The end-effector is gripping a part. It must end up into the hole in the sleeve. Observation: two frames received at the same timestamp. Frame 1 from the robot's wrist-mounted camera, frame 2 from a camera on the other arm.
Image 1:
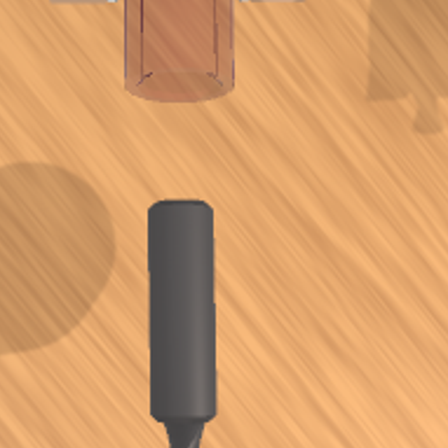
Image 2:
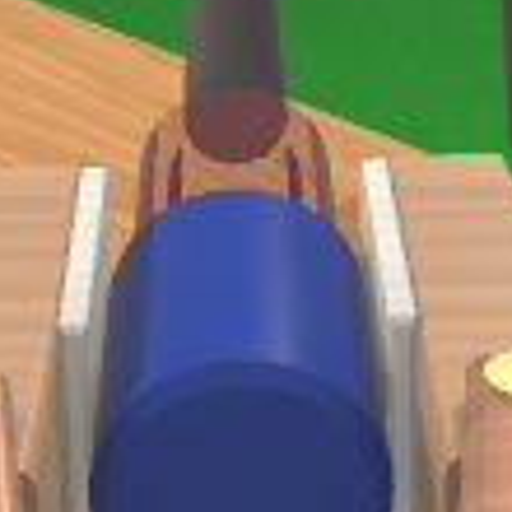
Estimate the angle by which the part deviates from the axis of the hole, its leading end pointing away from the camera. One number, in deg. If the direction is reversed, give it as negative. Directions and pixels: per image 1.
-1
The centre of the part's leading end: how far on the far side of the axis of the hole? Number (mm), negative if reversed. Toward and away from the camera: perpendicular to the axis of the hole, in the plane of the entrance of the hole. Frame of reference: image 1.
3.5
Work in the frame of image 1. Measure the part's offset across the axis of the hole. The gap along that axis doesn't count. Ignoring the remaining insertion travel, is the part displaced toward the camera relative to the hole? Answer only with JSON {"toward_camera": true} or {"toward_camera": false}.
{"toward_camera": false}
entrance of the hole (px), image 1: [179, 86]
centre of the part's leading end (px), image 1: [180, 203]
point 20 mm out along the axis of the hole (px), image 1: [181, 209]
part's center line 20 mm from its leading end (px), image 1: [182, 325]
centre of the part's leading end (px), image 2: [235, 120]
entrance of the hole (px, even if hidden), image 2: [234, 174]
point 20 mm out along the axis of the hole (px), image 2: [232, 83]
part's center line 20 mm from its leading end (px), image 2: [233, 45]
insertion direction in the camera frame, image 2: [0.03, 0.28, -0.96]
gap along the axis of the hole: 18.4 mm
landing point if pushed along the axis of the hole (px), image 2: [237, 209]
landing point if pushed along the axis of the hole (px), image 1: [178, 93]
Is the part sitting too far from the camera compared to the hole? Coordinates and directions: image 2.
Yes
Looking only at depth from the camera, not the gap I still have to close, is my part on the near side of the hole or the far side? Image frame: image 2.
It's on the far side.
